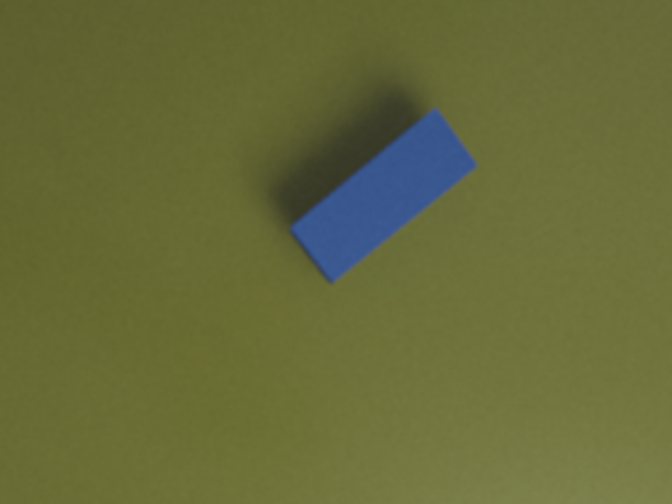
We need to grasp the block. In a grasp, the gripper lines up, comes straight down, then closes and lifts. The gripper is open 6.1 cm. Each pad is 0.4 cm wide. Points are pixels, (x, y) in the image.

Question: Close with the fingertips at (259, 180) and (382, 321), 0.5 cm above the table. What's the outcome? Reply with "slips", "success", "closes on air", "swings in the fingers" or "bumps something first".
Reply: success
